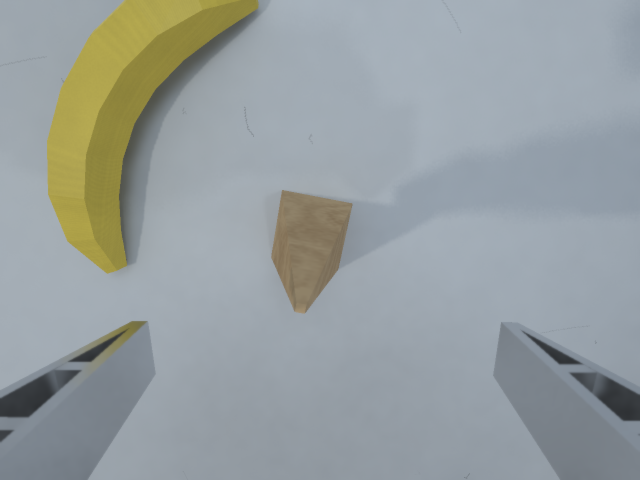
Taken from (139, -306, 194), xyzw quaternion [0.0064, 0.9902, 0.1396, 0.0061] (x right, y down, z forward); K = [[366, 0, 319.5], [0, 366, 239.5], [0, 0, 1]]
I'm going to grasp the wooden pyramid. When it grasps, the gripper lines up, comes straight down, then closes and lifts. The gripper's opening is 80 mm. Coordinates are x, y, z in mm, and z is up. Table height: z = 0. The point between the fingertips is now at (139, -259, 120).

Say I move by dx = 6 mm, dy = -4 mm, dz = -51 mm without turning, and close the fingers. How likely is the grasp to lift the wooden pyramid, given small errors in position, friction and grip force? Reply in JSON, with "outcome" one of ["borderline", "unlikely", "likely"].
{"outcome": "likely"}

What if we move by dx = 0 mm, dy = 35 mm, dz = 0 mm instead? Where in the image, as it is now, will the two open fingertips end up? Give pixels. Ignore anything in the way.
(170, 465) and (480, 467)

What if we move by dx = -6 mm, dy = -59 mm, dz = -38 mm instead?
(202, 94) and (480, 93)

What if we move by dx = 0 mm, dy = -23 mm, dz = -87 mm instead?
(232, 193) and (413, 193)

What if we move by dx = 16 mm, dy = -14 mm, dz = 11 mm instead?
(30, 317) and (445, 318)

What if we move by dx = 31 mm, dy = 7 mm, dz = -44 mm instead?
(122, 295) and (349, 296)

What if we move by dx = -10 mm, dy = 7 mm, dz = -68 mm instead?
(251, 271) and (443, 271)

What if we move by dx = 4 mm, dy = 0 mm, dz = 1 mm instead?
(131, 350) and (480, 352)

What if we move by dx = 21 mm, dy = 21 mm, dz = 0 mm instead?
(80, 420) and (401, 422)
